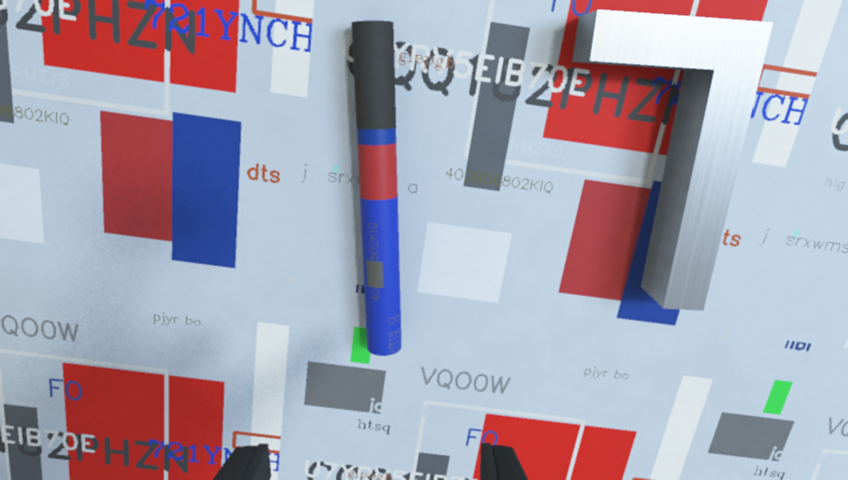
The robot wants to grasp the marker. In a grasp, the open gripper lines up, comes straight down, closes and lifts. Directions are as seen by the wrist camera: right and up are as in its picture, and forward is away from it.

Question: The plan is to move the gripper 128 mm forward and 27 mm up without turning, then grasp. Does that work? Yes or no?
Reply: Yes

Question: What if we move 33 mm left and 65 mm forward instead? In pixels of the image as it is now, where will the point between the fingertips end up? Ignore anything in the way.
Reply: [296, 381]
